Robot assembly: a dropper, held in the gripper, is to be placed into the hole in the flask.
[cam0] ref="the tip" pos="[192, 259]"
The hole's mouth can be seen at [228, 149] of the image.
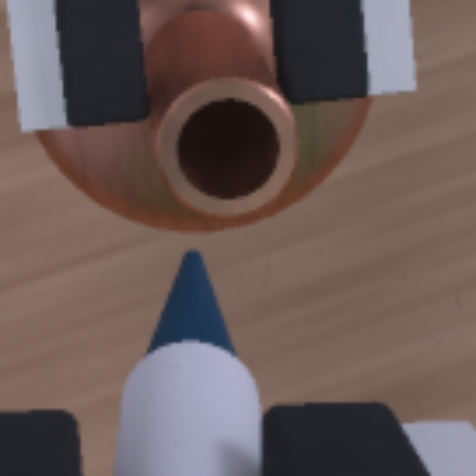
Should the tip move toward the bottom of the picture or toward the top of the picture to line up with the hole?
up
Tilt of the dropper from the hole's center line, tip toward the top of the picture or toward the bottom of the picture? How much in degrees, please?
0°
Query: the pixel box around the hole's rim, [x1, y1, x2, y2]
[176, 98, 279, 199]
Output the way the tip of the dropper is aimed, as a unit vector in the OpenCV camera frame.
[0.06, -0.25, 0.97]
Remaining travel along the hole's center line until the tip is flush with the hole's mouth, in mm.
Can't tell exactly from nearly end-on: probably 0 to 19 mm. A side view would help.
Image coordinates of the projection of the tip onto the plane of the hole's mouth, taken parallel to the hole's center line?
[187, 232]
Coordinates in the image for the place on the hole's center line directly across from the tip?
[235, 172]
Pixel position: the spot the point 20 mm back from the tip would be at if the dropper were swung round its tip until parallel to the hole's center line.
[206, 329]
